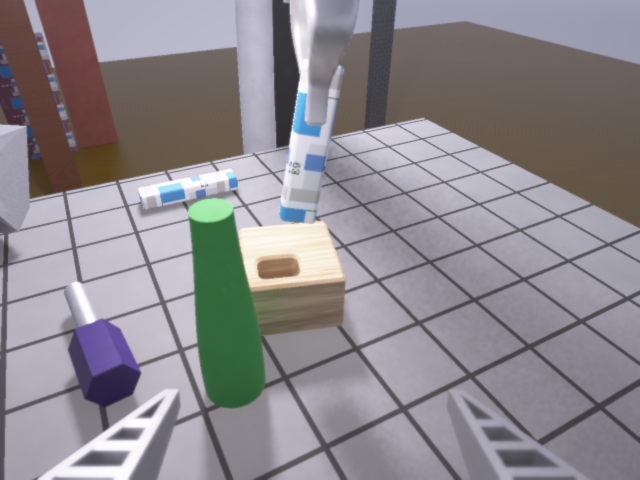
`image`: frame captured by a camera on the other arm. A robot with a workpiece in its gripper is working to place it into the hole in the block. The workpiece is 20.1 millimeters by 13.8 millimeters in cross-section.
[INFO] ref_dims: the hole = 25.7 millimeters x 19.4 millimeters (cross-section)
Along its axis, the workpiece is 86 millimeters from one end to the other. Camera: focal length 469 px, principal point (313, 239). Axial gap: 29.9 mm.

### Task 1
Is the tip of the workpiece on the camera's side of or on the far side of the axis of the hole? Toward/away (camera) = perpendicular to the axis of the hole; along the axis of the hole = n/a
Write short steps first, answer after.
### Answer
Tip at (296, 218), hole at (278, 266)
Gap along the axis ≈ 29.9 mm
Pushed straight in, it lands at (297, 259)
Its miss has a component of 5.6 px away from the camera
Scale that way ≈ 1.0 px/mm
Offset = 5.6 / 1.0 = 5.6 mm
=> Far side
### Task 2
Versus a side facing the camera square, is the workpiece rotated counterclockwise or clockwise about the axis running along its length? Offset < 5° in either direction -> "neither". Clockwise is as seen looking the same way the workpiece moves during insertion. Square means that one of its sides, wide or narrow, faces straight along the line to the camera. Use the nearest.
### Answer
Counterclockwise
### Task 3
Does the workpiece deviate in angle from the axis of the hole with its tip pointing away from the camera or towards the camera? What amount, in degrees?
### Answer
Towards, 12°
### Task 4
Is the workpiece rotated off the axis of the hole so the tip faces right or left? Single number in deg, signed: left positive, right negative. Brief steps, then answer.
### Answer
Tip at (296, 218)
50 mm back along its center line: (311, 133)
If it were straight, that would be at (294, 137)
The difference has a component of 17.6 px right
At about 1.88 px/mm, that's 17.6 / 1.88 = 9.4 mm
Its top leans asin(9.4 / 50) = 11° that way, so its tip points left
=> 11
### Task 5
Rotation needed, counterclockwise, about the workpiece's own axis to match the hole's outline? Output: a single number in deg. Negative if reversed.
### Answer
1
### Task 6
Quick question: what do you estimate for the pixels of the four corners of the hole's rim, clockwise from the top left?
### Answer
(255, 258), (296, 254), (301, 273), (258, 278)
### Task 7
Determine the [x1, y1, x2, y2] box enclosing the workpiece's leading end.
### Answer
[279, 213, 313, 224]
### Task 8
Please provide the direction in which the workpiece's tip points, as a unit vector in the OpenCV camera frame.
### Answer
[-0.18, 0.91, 0.37]
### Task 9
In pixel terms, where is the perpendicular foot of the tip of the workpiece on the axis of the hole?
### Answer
(276, 224)
